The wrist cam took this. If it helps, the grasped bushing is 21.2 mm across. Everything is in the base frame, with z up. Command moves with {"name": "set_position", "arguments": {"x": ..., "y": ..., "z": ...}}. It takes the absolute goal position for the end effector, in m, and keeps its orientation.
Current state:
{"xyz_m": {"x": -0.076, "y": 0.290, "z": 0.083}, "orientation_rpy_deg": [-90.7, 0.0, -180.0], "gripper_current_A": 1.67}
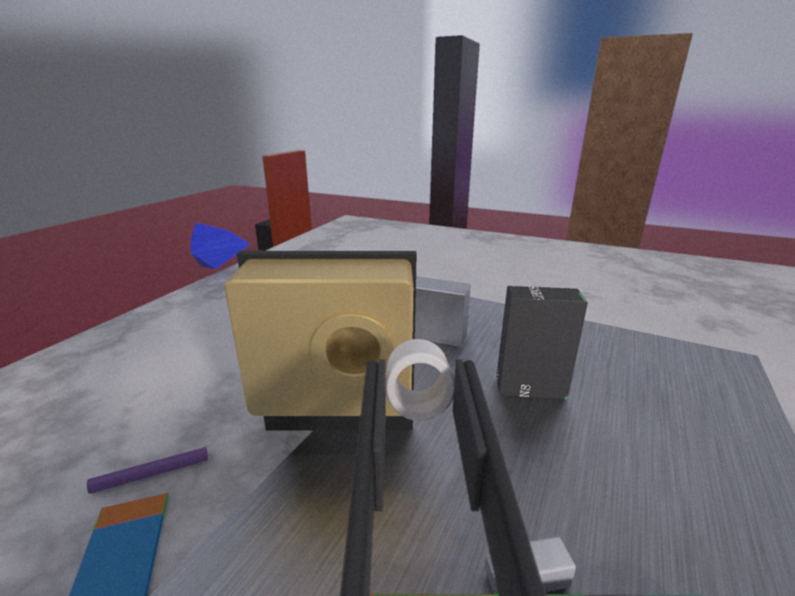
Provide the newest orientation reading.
[-90.7, 0.0, -180.0]
